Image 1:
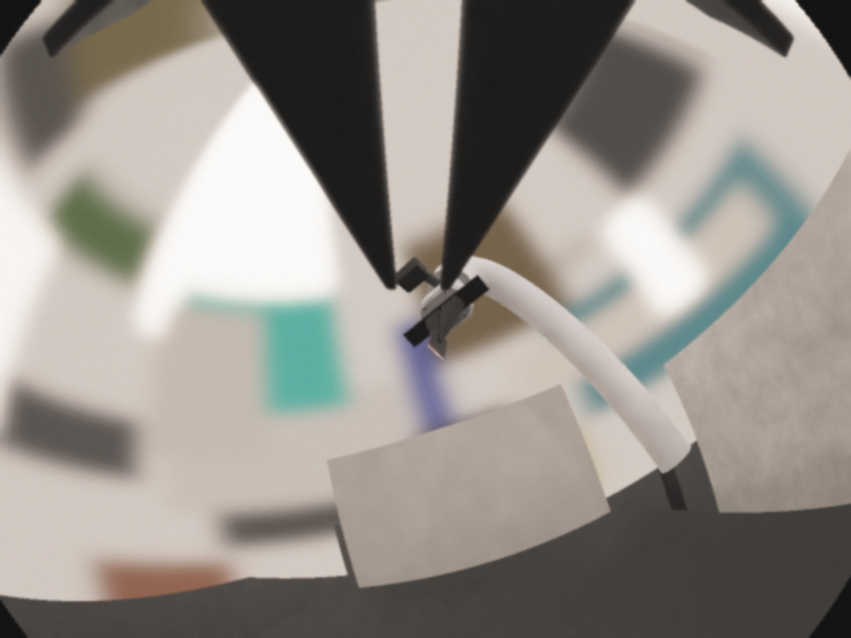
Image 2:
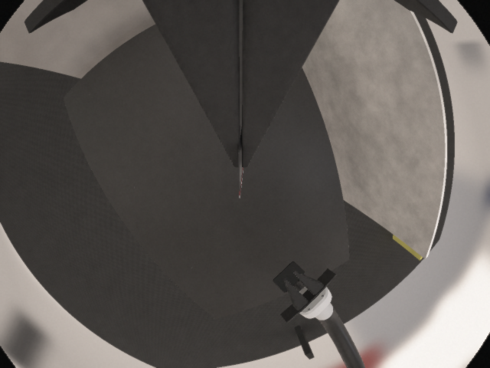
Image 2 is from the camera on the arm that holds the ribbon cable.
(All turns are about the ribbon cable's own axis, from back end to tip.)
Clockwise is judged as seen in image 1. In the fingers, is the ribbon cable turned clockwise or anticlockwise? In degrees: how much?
anticlockwise, 5°
